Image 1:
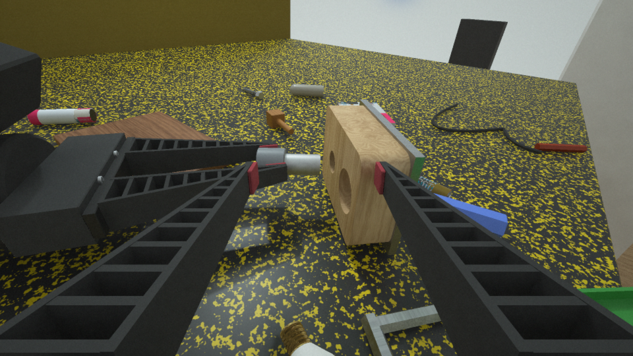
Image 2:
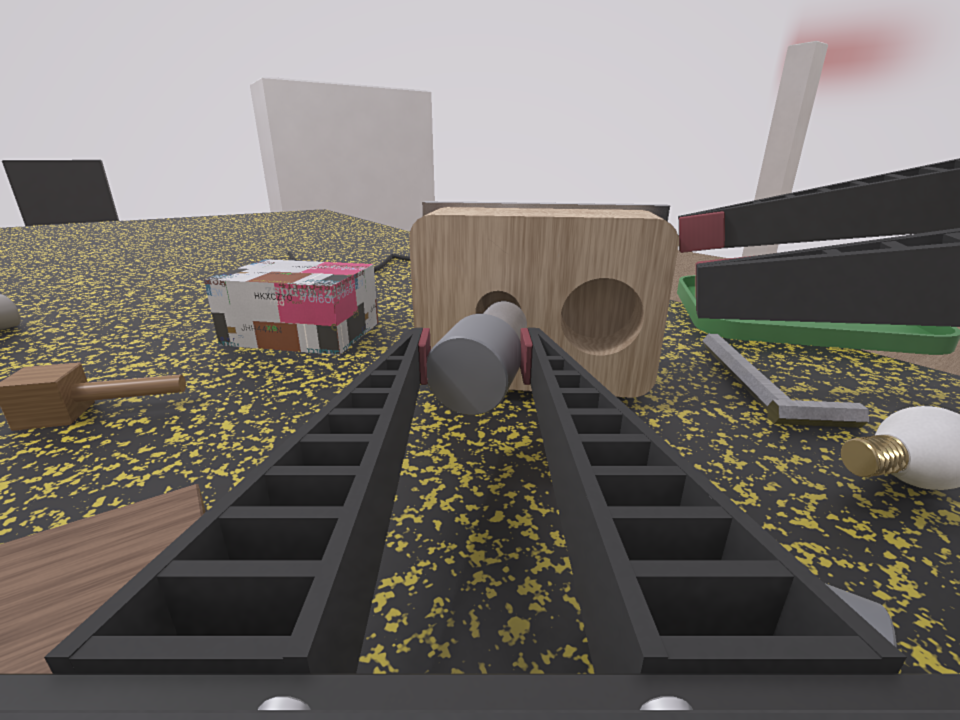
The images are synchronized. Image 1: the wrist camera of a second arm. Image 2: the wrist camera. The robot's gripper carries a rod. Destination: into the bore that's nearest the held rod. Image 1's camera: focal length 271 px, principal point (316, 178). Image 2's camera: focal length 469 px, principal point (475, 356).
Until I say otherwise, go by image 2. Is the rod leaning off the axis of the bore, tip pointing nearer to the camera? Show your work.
Tip at (504, 323)
30 mm back along its center line: (482, 353)
If it were straight, that would be at (496, 352)
The difference has a component of 4.7 px further from the camera
At about 2.84 px/mm, that's 4.7 / 2.84 = 1.7 mm
Its rear end leans asin(1.7 / 30) = 3° that way, so its tip points nearer to the camera
Final answer: Yes
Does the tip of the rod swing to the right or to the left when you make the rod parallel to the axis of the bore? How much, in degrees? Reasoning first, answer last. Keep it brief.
Tip at (504, 323)
30 mm back along its center line: (482, 353)
If it were straight, that would be at (496, 352)
The difference has a component of 13.0 px to the left
At about 3.1 px/mm, that's 13.0 / 3.1 = 4.2 mm
Its rear end leans asin(4.2 / 30) = 8° that way, so its tip points to the right
Final answer: Left, 8°
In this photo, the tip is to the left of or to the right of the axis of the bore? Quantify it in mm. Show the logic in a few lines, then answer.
Tip at (504, 323), bore at (498, 313)
Gap along the axis ≈ 10.9 mm
Pushed straight in, it lands at (507, 314)
Its miss has a component of 9.0 px to the right
Scale that way ≈ 2.49 px/mm
Offset = 9.0 / 2.49 = 3.6 mm
Final answer: Right, 3.6 mm
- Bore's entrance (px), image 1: (332, 161)
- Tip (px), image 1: (319, 165)
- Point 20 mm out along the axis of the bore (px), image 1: (307, 162)
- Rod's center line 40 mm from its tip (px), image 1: (269, 163)
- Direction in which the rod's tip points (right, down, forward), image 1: [1.00, 0.02, 0.03]
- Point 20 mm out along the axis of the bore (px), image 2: (492, 329)
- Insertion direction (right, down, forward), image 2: [0.15, -0.39, 0.91]
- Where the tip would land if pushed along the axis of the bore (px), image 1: (333, 164)
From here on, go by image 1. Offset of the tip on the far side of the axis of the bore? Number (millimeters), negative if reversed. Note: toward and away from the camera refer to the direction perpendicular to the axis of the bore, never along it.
-3.0
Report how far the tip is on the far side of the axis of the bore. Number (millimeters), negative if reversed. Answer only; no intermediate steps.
-3.0
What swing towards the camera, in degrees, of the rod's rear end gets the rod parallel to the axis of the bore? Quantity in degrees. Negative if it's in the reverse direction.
8
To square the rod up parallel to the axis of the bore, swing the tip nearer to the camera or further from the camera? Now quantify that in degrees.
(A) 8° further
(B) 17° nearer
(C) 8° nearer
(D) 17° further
A
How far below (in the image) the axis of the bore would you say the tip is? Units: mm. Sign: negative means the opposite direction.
2.1
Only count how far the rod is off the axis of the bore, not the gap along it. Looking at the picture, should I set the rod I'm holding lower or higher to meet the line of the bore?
higher
